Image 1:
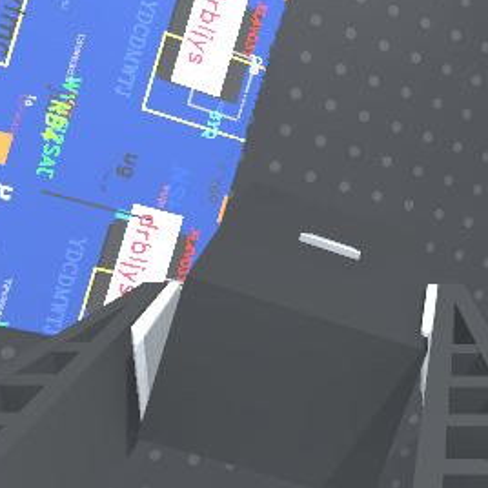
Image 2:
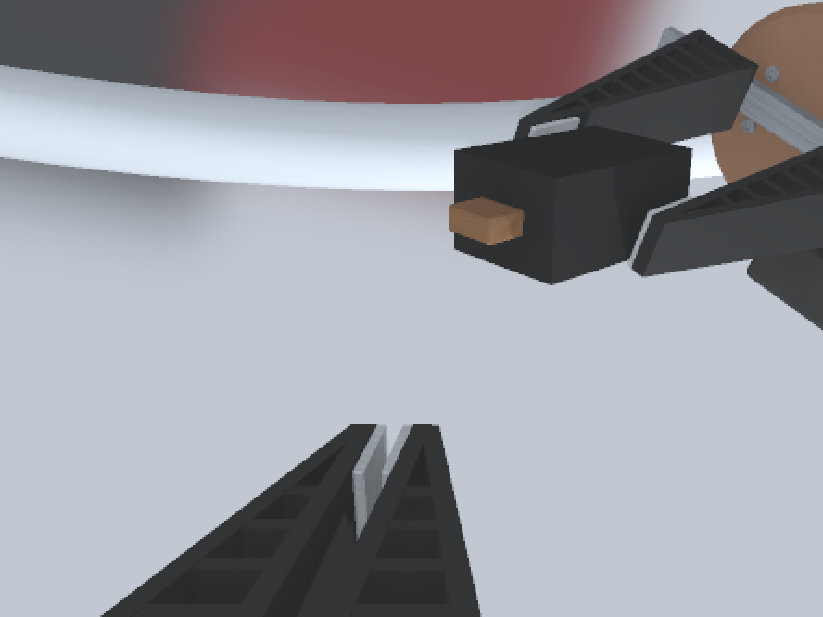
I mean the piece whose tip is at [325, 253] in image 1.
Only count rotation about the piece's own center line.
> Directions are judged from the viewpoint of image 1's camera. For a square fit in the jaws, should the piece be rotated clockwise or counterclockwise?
counterclockwise
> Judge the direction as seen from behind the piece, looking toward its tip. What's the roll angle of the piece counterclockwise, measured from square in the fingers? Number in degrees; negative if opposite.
-20
